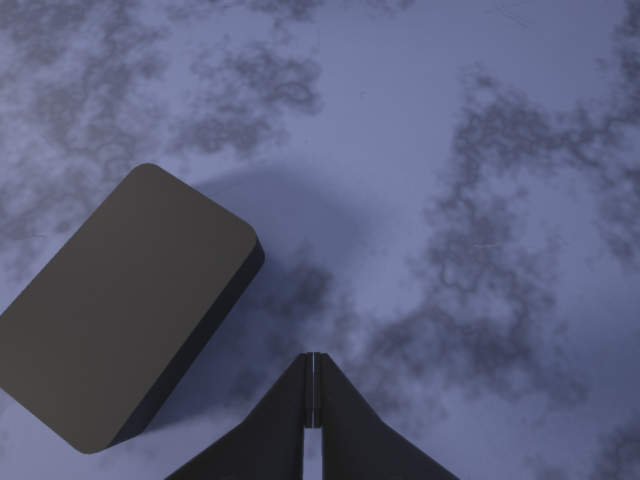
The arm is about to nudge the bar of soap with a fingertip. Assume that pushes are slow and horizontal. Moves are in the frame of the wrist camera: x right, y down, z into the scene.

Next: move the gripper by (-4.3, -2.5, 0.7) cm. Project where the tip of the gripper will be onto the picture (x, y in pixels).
(185, 281)

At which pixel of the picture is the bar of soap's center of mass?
(138, 297)

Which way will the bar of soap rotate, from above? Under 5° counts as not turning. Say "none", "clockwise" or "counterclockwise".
counterclockwise

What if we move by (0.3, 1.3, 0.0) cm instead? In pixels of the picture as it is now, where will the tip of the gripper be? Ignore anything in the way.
(323, 402)

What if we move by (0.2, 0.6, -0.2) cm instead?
(320, 381)

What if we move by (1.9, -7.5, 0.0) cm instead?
(372, 124)
